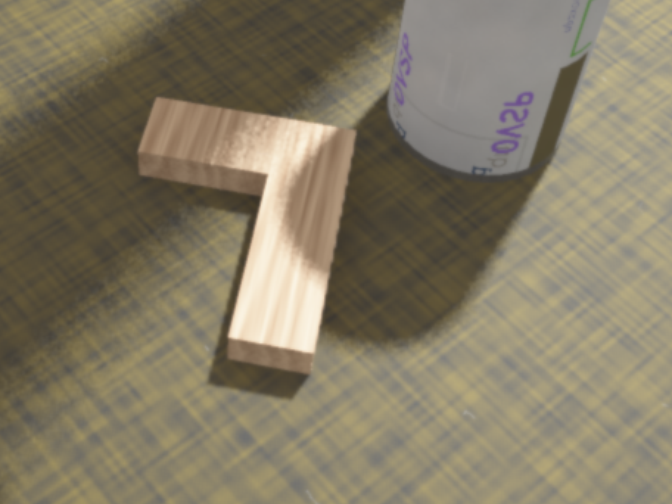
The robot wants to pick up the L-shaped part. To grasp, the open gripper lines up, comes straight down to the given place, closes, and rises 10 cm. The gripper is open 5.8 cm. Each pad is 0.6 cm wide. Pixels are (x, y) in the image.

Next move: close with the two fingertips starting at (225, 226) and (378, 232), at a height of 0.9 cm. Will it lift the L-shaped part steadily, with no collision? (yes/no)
yes
